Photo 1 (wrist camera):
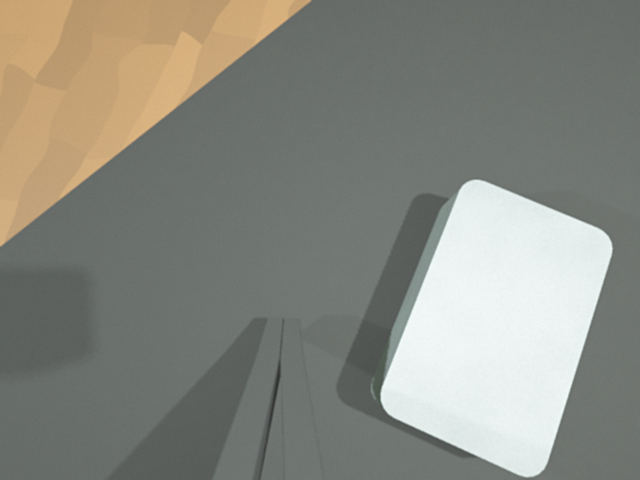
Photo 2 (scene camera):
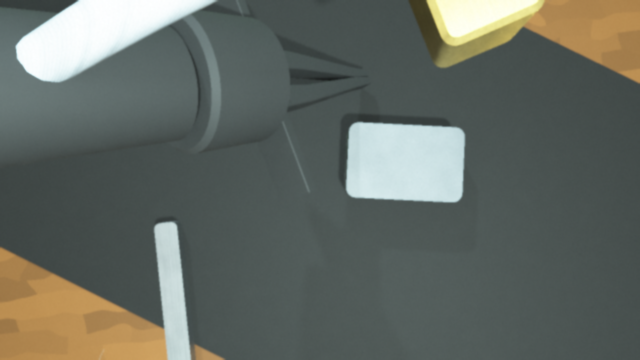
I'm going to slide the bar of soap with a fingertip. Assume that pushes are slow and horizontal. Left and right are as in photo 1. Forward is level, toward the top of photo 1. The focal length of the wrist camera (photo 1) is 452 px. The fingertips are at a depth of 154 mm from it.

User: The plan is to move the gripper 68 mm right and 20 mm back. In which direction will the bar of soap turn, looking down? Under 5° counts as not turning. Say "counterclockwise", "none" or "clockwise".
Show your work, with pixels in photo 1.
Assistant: The push goes from (283, 328) to (485, 389).
In photo 1, it goes mostly right.
The center of mass is at (486, 319). Projected to the push's height, it's at (482, 320).
The push's line passes below the center of mass.
Pushing right, below the center of mass, turns it counterclockwise.
Answer: counterclockwise
